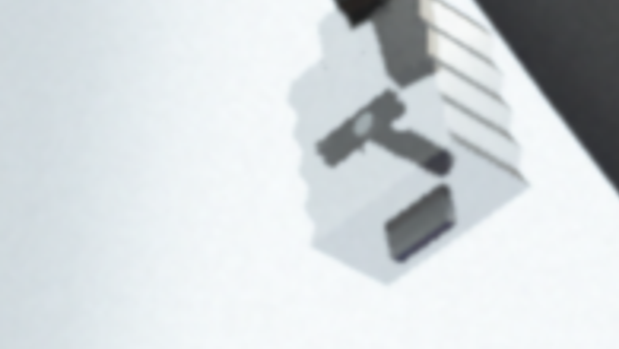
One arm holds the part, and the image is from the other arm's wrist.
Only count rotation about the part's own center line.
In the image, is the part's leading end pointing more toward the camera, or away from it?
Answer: toward

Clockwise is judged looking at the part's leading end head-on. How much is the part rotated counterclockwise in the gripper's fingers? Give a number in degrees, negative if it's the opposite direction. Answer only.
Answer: 19

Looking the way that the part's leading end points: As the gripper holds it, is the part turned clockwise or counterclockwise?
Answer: clockwise
